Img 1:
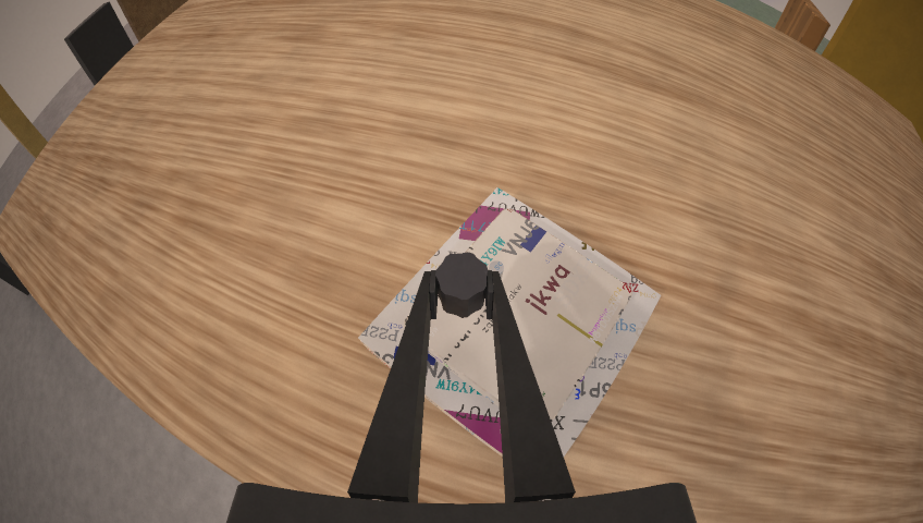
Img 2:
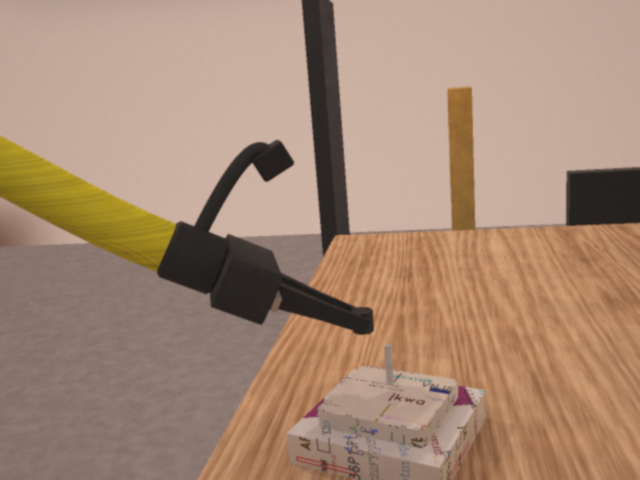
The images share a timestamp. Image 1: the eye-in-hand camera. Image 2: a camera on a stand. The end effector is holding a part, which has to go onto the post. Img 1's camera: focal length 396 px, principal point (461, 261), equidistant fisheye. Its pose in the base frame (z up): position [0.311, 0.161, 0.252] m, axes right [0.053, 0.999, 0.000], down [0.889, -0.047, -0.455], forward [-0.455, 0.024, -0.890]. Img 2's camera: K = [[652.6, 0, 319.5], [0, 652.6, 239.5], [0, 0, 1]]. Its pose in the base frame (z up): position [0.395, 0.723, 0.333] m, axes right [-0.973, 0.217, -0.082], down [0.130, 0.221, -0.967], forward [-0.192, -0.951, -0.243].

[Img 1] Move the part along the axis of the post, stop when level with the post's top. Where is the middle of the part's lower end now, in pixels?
(461, 304)
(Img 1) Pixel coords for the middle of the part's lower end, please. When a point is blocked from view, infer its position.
(461, 295)
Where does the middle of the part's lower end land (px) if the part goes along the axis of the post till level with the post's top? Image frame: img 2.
(364, 341)
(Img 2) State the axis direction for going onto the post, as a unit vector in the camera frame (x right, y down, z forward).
[0.08, 0.97, 0.24]
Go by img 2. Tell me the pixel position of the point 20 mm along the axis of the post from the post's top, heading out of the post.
(386, 325)
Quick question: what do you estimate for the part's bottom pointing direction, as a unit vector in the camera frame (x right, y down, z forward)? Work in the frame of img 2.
[0.08, 0.97, 0.25]
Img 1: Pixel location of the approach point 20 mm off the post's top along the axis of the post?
(500, 246)
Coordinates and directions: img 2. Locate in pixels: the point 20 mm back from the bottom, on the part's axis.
(362, 311)
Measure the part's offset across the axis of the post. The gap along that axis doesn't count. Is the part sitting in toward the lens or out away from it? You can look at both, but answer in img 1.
in
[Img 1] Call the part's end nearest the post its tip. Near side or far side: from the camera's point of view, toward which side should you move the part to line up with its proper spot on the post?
Far side
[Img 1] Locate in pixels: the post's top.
(496, 267)
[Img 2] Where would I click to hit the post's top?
(387, 345)
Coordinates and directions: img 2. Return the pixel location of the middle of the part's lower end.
(363, 331)
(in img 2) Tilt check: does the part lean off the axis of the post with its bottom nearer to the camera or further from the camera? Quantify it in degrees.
0 degrees
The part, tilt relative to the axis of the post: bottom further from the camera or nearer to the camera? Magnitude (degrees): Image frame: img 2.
0 degrees
